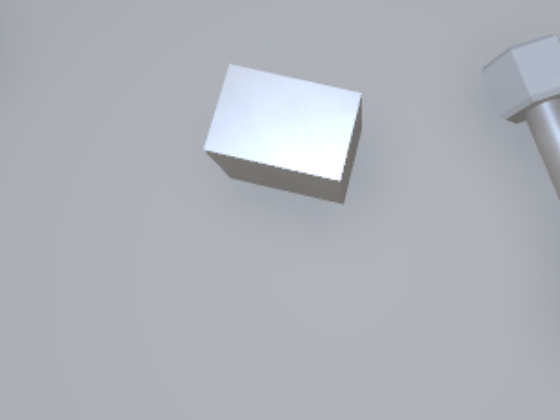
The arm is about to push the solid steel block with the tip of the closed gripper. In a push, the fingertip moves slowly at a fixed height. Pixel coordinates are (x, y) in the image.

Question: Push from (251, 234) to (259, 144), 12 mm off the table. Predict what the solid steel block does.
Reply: It slides, and turns clockwise by about 50° (seen from above).
